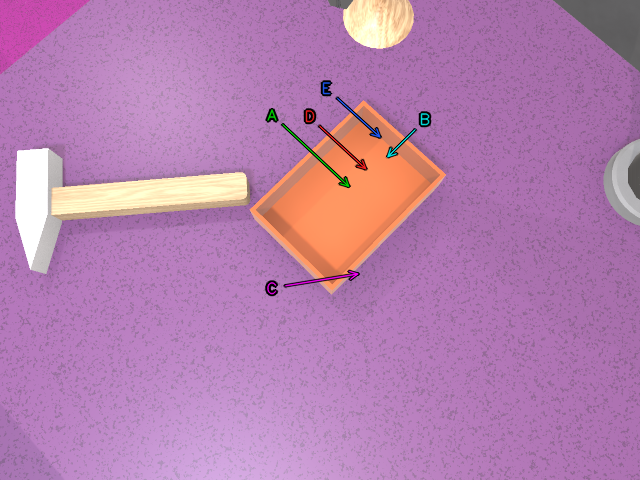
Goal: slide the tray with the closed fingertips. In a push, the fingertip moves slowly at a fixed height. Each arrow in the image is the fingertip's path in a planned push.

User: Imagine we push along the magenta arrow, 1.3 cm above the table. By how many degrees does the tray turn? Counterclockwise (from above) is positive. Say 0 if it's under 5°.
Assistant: 24
